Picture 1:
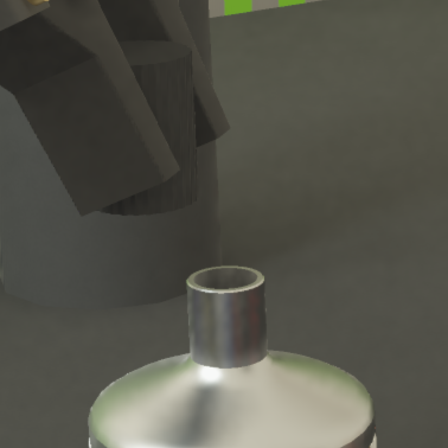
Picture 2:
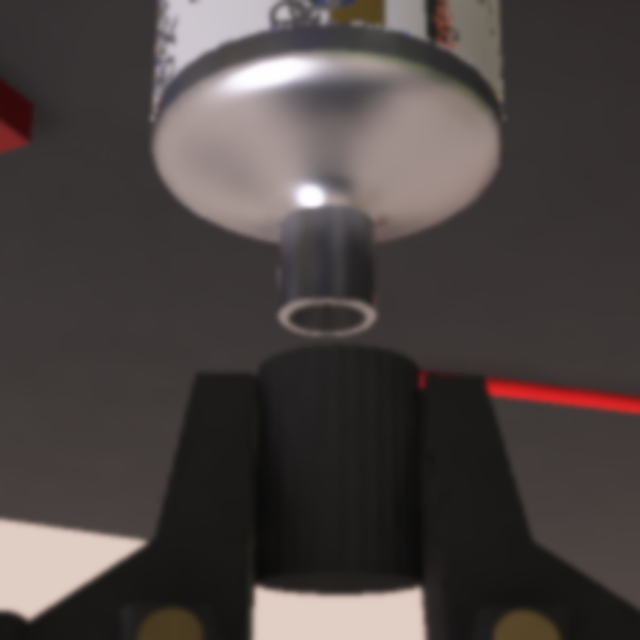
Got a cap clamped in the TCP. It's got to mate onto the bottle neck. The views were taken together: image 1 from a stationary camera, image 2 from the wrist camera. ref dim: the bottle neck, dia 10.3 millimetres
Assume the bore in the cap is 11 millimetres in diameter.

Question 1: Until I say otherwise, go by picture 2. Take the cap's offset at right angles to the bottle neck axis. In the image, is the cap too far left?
No

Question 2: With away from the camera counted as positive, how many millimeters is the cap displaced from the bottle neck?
-11.5 mm

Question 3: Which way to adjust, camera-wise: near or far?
Far.

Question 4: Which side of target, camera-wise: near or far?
Near.
